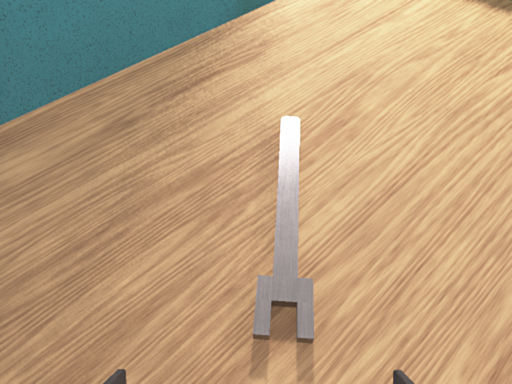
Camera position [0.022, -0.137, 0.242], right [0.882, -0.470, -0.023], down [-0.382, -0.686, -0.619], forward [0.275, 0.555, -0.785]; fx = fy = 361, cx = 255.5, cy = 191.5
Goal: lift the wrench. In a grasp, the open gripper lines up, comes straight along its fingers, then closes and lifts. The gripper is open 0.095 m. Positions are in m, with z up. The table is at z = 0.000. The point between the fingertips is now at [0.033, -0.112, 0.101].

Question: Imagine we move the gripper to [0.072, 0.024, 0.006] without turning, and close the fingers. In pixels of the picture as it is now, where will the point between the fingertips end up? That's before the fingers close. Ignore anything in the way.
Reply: [224, 211]

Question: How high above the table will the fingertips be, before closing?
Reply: 0.006 m

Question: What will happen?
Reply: A finger hits the wrench on the way in.
